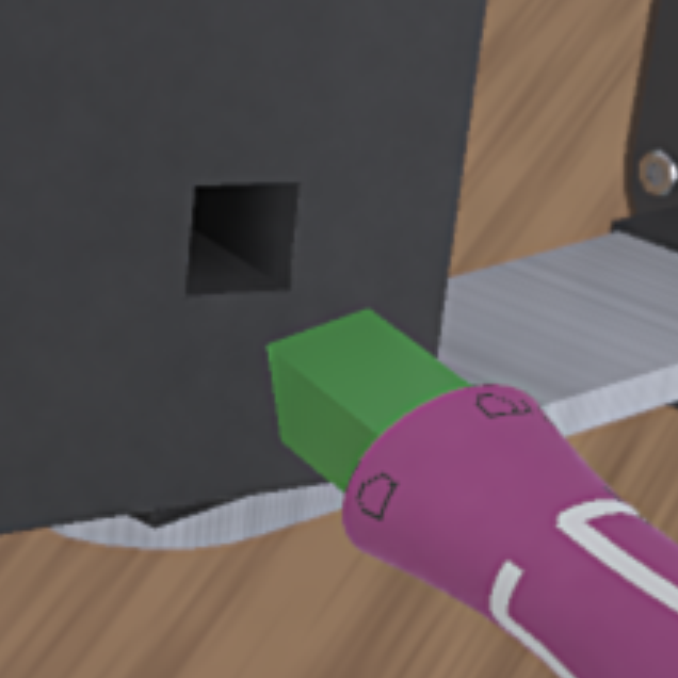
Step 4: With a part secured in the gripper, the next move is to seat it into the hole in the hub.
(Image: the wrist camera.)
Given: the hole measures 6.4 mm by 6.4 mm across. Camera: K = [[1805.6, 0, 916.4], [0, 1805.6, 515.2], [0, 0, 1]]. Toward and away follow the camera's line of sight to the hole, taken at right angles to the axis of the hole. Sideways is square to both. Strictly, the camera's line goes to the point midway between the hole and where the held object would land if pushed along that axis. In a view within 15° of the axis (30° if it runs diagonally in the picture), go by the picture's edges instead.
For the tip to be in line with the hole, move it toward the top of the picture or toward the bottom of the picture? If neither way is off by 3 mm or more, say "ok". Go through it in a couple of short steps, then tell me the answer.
Tip at [322, 372], hole at [244, 239]
Gap along the axis ≈ 10.5 mm
Pushed straight in, it lands at [217, 303]
Its miss has a component of 67.7 px toward the bottom of the picture
Scale that way ≈ 17.89 px/mm
Offset = 67.7 / 17.89 = 3.8 mm
=> Up

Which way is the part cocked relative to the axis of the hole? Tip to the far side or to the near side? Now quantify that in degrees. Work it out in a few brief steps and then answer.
Tip at [322, 372]
20 mm back along its center line: [552, 555]
If it were straight, that would be at [558, 529]
The difference has a component of 10.1 px to the far side
At about 14.24 px/mm, that's 10.1 / 14.24 = 0.7 mm
Its tail end leans asin(0.7 / 20) = 2° that way, so its tip points to the near side
=> 2° to the near side

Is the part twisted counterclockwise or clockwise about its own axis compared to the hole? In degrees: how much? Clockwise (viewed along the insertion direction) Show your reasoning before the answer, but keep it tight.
Across its tip, its midline runs from [271, 391] to [371, 353]
Matched to the hole, that would run from [271, 377] to [370, 367]
So it's rolled about 16° counterclockwise
=> 16° counterclockwise

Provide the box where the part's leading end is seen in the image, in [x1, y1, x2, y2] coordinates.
[264, 306, 376, 438]

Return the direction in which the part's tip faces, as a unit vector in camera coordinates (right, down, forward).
[-0.72, -0.48, 0.51]

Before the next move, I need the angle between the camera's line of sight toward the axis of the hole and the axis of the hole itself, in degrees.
36

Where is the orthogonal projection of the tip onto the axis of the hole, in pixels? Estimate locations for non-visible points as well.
[350, 305]
